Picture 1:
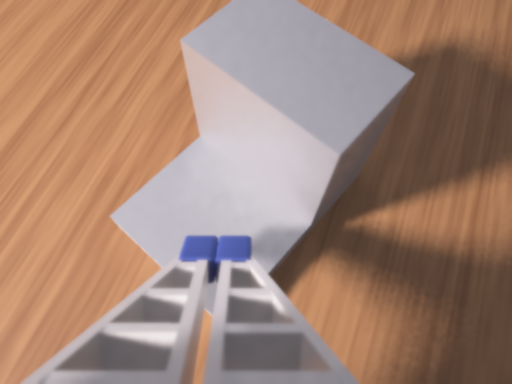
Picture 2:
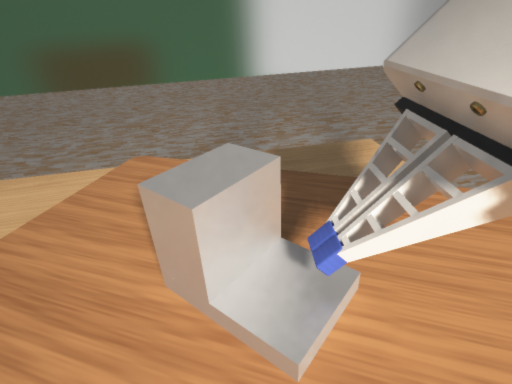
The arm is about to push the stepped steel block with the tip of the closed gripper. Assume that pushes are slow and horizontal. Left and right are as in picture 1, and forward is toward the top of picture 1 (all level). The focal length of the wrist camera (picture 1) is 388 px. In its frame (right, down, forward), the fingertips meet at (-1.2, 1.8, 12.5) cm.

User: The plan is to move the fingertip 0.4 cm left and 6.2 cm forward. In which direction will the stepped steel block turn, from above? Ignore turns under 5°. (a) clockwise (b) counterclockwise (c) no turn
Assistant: a

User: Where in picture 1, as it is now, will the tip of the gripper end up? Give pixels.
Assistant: (215, 93)

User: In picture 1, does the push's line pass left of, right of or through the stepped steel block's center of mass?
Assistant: Left of it
